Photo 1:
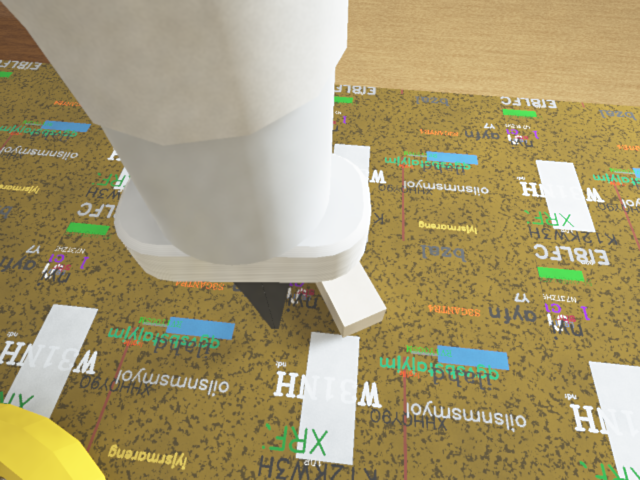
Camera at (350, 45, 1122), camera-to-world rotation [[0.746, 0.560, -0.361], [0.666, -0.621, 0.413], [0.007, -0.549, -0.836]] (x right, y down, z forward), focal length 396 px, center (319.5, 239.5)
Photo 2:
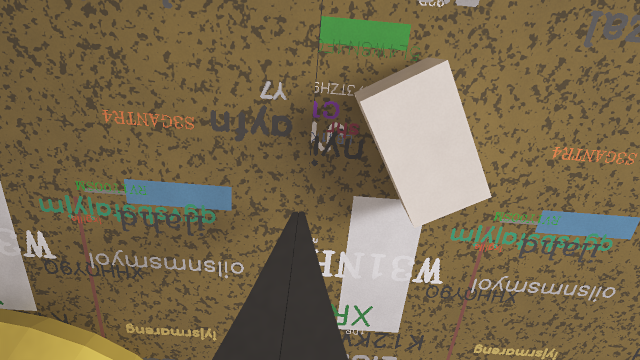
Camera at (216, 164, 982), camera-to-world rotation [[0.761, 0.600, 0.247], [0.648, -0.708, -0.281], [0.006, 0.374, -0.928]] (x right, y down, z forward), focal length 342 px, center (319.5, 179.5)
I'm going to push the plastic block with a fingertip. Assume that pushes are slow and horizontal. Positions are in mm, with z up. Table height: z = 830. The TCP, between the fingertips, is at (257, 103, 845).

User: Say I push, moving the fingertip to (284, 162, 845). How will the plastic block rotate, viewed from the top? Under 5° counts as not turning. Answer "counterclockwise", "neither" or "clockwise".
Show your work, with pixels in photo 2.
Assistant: The push goes from (298, 215) to (437, 159).
In photo 2, it goes mostly right.
The center of mass is at (420, 143).
The push's line passes below the center of mass.
Pushing right, below the center of mass, turns it counterclockwise.
Answer: counterclockwise
